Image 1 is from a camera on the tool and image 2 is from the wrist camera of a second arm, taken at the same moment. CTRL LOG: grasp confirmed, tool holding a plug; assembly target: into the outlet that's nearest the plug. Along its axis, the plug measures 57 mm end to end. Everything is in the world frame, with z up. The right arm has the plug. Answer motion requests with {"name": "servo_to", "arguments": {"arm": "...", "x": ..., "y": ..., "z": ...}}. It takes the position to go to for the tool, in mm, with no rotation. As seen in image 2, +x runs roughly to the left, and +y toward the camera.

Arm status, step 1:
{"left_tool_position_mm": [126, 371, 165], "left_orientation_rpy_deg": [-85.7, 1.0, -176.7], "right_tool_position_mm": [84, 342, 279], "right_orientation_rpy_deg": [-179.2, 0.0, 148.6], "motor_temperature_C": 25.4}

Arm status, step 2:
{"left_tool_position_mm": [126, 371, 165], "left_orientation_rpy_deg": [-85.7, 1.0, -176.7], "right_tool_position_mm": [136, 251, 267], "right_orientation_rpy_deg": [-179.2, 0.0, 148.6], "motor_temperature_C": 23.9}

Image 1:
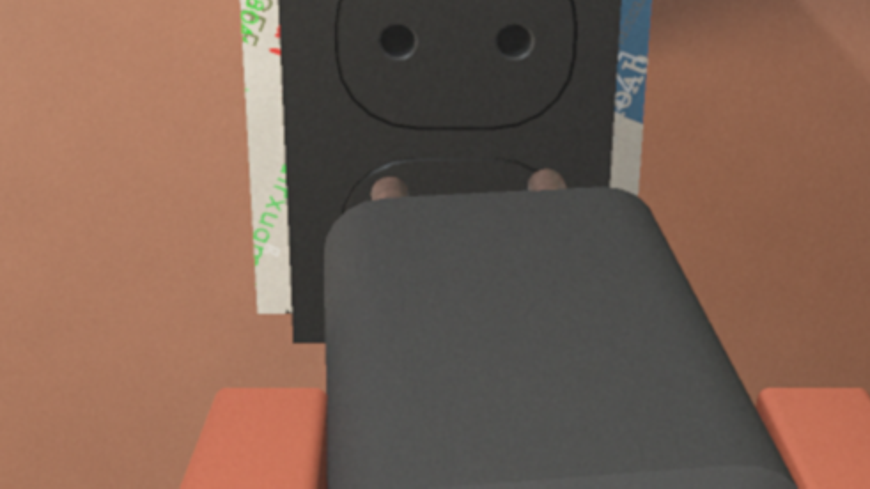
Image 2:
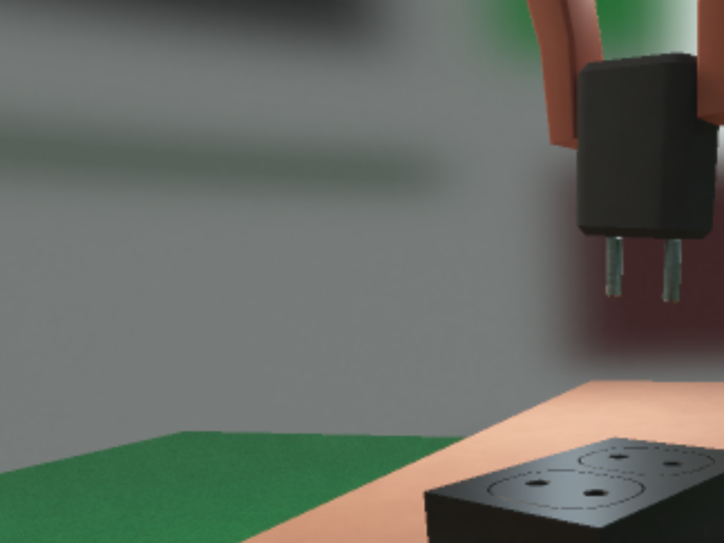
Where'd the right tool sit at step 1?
[84, 342, 279]
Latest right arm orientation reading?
[-179.2, 0.0, 148.6]
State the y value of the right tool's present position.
251 mm
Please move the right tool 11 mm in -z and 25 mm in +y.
{"name": "servo_to", "arguments": {"arm": "right", "x": 136, "y": 276, "z": 256}}
